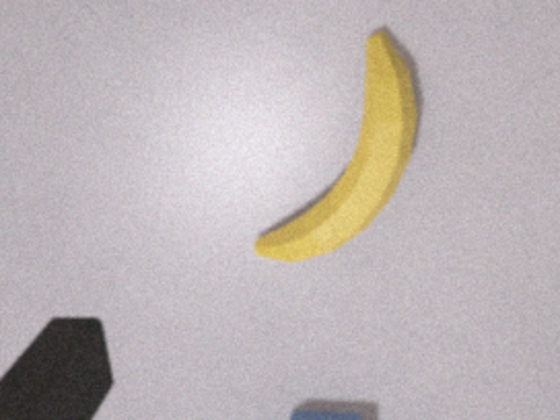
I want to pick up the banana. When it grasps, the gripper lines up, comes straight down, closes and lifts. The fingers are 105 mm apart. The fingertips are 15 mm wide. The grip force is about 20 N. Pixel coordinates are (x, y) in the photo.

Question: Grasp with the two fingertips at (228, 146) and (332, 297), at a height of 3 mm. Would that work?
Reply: Yes
